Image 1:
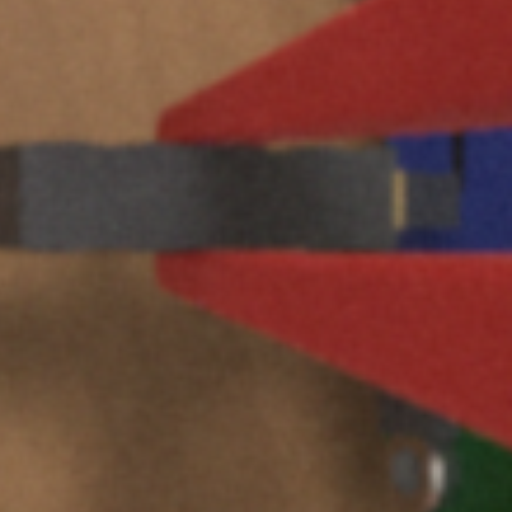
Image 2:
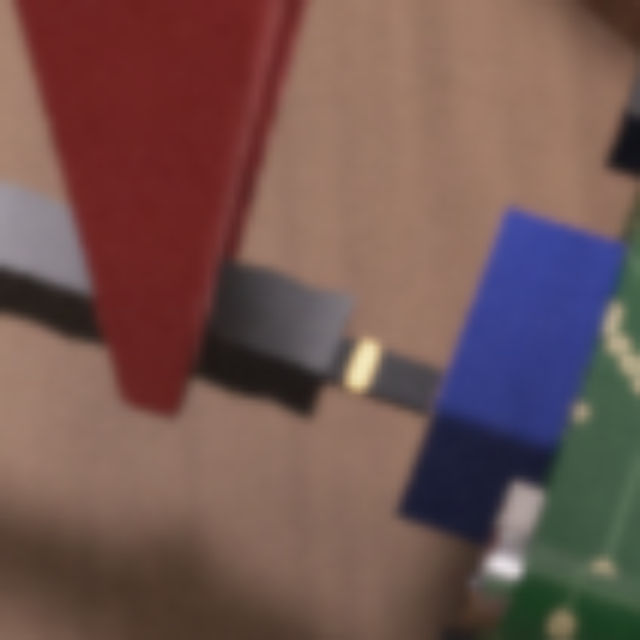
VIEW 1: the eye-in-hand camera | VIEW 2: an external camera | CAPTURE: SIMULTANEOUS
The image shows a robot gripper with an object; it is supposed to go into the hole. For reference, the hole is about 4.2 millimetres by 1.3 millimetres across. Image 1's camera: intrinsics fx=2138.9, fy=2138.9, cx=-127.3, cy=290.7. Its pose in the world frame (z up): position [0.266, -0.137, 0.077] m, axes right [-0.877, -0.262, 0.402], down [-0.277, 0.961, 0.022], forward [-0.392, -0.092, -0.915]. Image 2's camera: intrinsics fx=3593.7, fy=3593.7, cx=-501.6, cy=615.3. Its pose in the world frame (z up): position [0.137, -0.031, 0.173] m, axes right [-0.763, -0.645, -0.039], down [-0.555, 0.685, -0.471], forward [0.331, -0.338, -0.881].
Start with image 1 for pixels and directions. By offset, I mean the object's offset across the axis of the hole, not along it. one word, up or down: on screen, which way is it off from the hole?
down
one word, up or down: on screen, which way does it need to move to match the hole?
up
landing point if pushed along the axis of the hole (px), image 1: (457, 200)
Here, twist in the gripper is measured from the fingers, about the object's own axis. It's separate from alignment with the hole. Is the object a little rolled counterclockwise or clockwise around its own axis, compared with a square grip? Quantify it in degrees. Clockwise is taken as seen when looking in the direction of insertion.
Hard to tell from this view: somewhere between 24° clockwise and 7° counterclockwise. I'd look again from closer, or from another side.
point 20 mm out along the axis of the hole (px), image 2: (170, 271)
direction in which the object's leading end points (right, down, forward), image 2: [0.92, 0.34, -0.22]
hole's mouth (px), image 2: (449, 363)
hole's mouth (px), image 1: (457, 161)
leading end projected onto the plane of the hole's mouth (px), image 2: (438, 393)
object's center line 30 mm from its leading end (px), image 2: (20, 255)
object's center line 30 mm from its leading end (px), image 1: (59, 197)
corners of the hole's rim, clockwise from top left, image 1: (451, 129), (464, 129), (464, 192), (451, 192)
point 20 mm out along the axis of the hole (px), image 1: (201, 156)
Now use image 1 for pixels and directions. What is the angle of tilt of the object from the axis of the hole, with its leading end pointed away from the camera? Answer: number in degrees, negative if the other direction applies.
0
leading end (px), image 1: (455, 200)
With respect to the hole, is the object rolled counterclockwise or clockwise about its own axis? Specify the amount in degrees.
Hard to tell from this view: probably between 5° clockwise and 26° counterclockwise. A closer look or another angle would help.
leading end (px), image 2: (436, 393)
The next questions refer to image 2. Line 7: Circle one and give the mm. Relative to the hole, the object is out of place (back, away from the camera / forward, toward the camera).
Forward, toward the camera, 1 mm
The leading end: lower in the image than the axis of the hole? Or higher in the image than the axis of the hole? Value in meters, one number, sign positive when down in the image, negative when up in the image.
0.002
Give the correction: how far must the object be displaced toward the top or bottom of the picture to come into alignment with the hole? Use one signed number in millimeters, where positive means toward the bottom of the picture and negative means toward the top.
-2 mm
